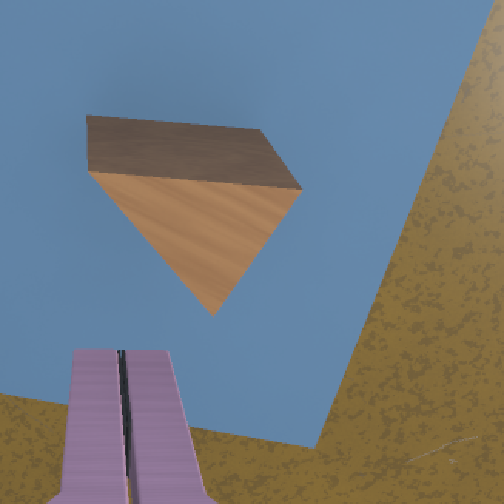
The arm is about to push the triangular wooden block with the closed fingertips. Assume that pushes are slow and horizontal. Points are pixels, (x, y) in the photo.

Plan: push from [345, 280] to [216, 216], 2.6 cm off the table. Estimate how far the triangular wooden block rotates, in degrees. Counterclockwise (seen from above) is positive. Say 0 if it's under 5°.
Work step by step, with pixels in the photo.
In the photo, it goes mostly left.
The center of mass is at [189, 191]. Projected to the push's height, it's at [192, 202].
The push's line passes through the center of mass.
Pushing left, through the center of mass, slides it with almost no turn.
Answer: 0
